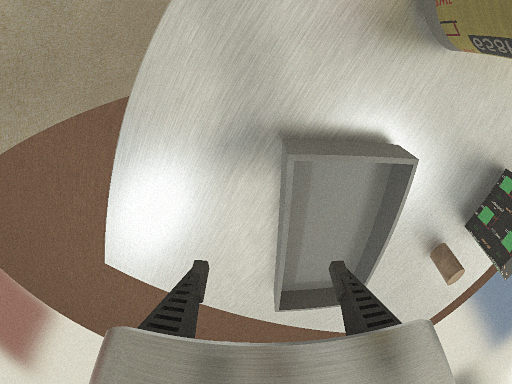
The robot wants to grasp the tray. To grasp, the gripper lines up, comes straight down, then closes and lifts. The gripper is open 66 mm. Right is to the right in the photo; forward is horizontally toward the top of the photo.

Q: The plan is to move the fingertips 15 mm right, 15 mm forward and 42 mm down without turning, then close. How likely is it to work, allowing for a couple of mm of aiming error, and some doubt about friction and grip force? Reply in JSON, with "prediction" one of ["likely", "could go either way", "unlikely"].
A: {"prediction": "could go either way"}
